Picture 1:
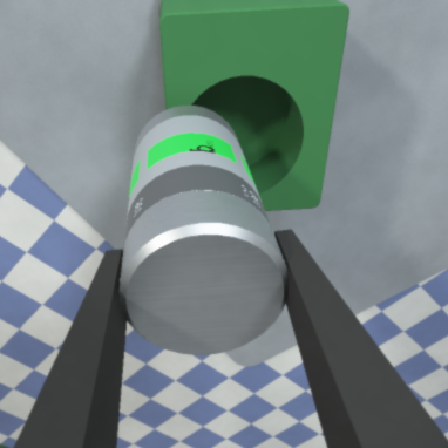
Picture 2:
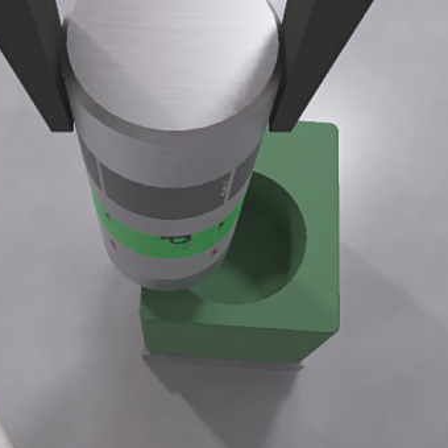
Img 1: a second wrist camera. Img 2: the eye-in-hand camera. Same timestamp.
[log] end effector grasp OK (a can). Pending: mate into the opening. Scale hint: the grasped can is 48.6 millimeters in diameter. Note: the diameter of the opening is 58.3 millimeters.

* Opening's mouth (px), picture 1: (241, 142)
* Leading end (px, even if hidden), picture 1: (187, 158)
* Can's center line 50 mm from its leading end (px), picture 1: (193, 211)
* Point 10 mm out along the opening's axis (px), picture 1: (244, 150)
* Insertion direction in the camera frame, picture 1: [-0.04, -0.62, 0.79]
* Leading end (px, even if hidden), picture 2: (166, 232)
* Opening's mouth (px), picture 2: (232, 234)
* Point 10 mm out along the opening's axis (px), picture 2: (235, 223)
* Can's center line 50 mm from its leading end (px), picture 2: (169, 164)
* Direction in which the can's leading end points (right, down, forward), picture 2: [-0.02, 0.26, 0.97]
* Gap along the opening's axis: 6 mm
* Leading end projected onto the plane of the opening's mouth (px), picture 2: (166, 238)
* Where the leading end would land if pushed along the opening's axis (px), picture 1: (186, 153)

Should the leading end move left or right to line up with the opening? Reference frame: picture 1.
Right

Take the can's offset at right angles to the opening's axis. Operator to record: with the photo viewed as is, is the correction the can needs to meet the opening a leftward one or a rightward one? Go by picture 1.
Rightward

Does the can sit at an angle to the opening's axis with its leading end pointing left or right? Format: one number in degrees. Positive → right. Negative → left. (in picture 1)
-1

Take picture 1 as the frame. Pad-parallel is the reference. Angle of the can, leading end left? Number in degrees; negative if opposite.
+1
